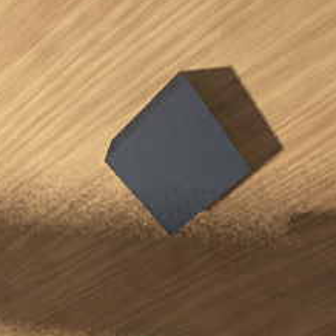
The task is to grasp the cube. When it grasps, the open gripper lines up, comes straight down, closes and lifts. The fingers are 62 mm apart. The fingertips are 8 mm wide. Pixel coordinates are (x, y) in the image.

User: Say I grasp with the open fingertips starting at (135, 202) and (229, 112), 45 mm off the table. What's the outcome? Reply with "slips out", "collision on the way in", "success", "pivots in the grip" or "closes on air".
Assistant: success
